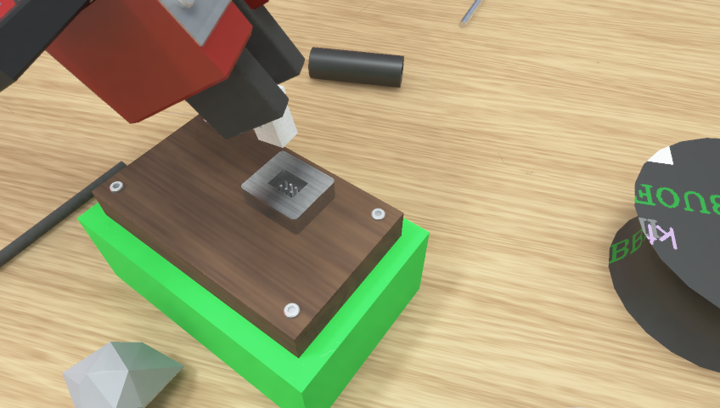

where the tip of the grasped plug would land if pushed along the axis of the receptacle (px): (285, 177)
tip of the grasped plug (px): (278, 137)
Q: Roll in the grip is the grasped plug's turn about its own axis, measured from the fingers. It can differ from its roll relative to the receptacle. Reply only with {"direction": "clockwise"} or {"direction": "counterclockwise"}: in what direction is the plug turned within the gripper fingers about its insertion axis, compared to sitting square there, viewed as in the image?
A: {"direction": "clockwise"}
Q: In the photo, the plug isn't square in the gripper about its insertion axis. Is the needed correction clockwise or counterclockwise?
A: Counterclockwise
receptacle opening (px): (287, 183)
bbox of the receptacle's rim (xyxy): [267, 169, 308, 198]
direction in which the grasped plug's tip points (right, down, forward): [0.20, 0.67, 0.71]
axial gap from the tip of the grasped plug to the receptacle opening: 16.2 mm
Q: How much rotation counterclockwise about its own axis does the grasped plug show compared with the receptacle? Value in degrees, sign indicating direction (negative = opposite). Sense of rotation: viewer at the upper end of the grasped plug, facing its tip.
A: +2
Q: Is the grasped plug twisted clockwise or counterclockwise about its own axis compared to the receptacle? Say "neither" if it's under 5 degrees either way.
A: neither
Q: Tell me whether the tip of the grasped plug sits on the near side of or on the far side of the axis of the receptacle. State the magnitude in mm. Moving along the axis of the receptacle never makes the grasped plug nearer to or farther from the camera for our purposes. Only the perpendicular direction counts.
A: 2.5 mm to the far side
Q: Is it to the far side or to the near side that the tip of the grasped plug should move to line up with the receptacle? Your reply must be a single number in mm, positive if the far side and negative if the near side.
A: -2.5
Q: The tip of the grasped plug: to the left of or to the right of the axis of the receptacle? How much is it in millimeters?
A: 0.5 mm left
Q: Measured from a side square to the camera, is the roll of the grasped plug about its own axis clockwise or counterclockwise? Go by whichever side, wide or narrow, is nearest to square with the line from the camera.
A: counterclockwise
